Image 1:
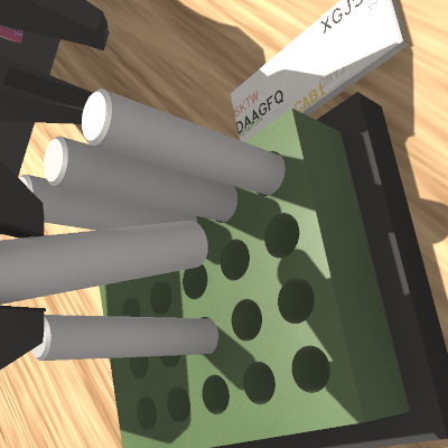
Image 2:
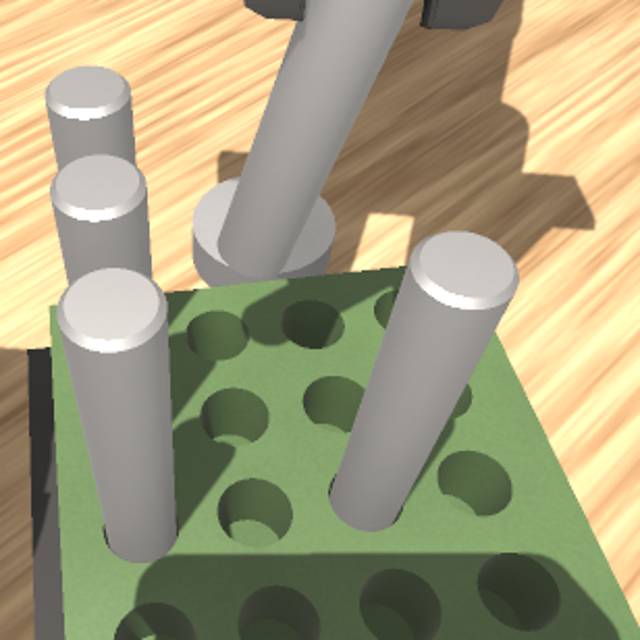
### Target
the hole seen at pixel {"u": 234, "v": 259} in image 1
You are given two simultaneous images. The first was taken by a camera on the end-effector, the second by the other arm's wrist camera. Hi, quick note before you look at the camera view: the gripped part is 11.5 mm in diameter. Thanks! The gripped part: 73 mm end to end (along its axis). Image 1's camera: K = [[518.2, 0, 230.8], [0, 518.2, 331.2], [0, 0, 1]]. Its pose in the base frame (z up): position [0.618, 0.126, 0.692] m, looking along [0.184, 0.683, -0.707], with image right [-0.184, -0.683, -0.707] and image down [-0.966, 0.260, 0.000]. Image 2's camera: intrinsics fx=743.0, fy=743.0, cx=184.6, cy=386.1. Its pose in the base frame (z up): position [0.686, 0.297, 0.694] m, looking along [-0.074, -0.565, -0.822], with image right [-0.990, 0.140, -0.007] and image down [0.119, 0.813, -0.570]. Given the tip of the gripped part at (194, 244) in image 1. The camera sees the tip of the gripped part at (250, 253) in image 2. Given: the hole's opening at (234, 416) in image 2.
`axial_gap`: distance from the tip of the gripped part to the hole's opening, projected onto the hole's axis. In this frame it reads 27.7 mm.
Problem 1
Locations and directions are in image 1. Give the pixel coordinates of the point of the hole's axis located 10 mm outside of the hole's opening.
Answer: (210, 256)

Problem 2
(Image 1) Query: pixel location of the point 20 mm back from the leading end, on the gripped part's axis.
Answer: (127, 253)

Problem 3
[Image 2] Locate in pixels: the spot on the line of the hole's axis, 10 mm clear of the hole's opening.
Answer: (237, 384)

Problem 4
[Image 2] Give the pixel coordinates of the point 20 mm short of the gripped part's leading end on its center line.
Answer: (292, 155)

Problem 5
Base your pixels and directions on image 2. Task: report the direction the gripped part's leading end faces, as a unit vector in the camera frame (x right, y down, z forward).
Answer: [-0.22, 0.54, 0.82]

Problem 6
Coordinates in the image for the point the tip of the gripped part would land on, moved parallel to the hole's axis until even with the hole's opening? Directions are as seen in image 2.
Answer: (241, 357)

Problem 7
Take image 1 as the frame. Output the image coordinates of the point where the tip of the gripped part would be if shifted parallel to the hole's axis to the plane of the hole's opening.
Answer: (267, 255)

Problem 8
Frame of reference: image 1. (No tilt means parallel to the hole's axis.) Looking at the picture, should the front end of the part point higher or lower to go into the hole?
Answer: lower

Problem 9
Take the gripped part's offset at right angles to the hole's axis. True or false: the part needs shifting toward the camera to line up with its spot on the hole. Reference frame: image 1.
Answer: False

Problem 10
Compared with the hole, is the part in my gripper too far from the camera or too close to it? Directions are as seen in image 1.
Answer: It's too close to the camera.

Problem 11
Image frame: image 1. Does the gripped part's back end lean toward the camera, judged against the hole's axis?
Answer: Yes

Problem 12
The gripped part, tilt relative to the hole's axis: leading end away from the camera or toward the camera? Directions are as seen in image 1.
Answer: Away
